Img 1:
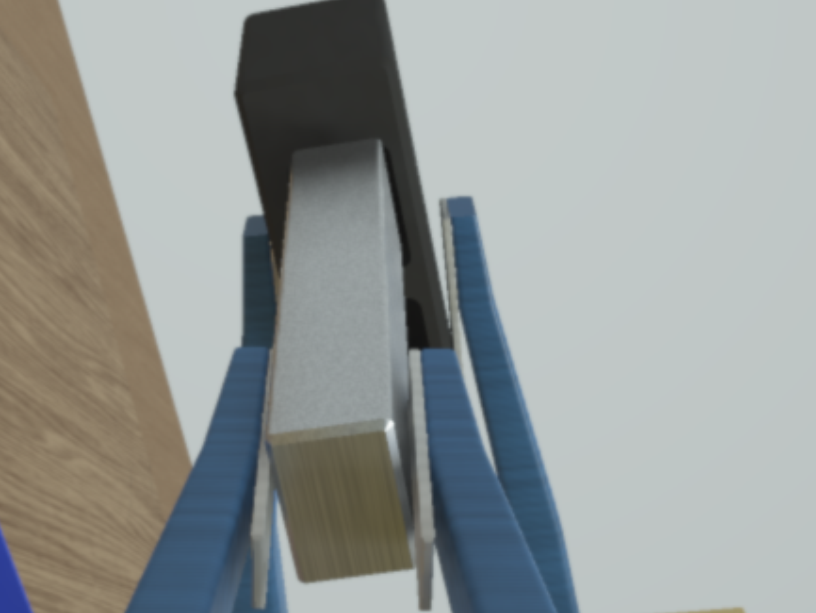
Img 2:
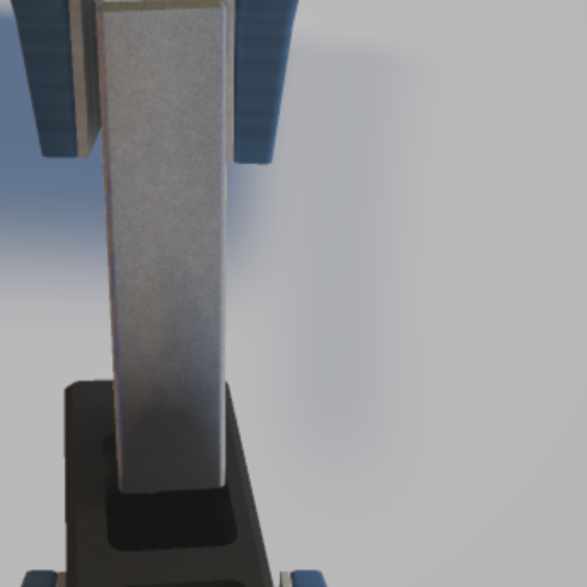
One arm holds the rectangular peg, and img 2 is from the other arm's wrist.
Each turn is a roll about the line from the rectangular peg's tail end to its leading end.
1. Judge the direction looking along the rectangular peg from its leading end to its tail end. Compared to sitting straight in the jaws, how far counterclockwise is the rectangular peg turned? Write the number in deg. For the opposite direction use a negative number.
-11
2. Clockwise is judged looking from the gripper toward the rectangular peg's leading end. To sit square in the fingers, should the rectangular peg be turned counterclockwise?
No
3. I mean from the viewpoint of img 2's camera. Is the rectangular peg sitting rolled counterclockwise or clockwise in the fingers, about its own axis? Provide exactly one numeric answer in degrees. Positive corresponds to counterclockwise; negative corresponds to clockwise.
11
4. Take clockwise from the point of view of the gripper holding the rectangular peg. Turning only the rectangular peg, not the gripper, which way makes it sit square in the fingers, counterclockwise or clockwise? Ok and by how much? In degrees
Clockwise, 11 degrees
